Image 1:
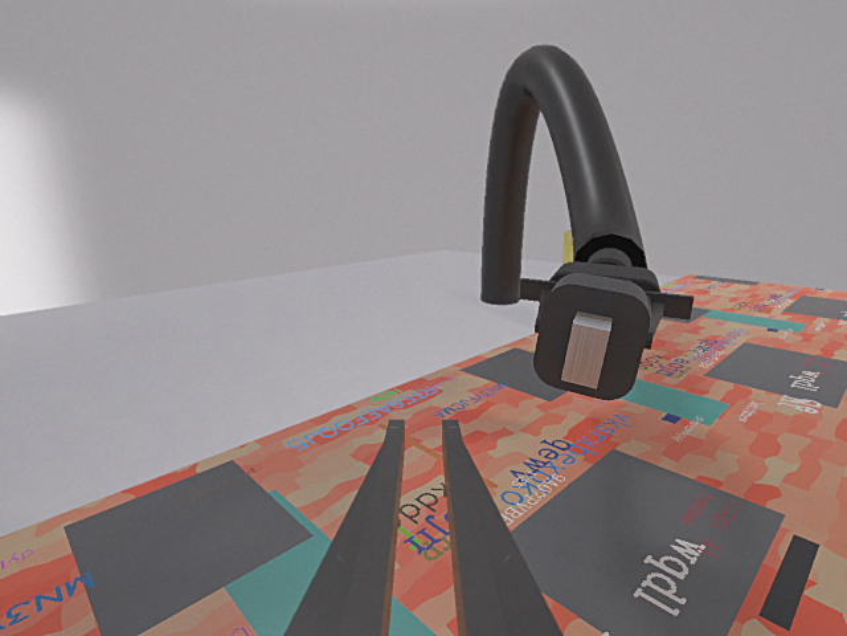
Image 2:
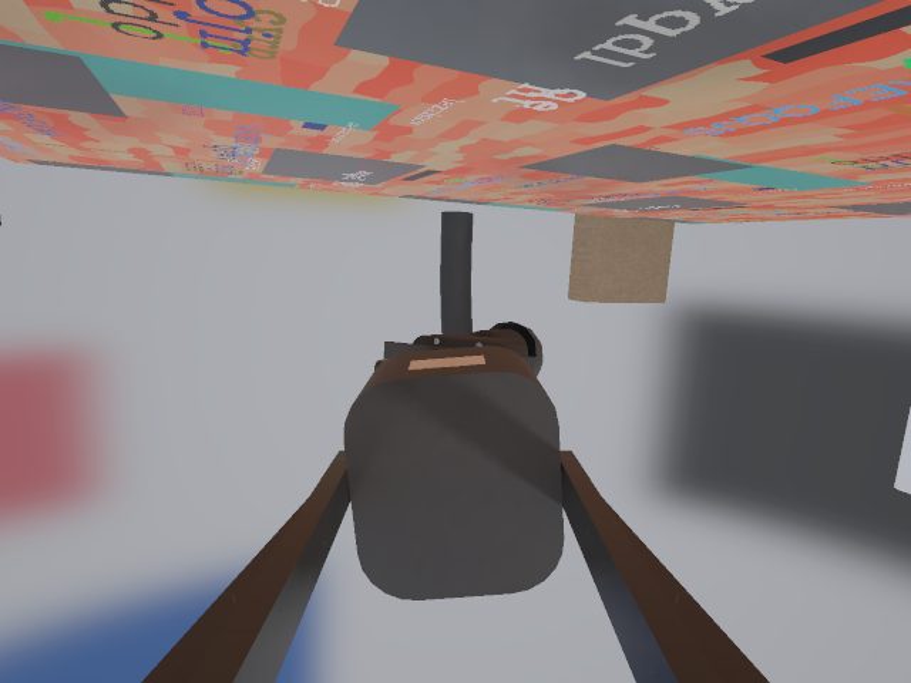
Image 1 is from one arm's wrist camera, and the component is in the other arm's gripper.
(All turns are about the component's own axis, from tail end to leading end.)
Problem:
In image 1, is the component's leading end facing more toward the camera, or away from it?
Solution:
toward
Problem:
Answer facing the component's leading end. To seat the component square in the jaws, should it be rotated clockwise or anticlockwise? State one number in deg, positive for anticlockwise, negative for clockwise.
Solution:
+5
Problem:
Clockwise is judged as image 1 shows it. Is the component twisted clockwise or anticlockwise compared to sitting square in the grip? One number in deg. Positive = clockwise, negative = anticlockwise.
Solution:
+5
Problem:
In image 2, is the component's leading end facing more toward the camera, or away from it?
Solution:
away
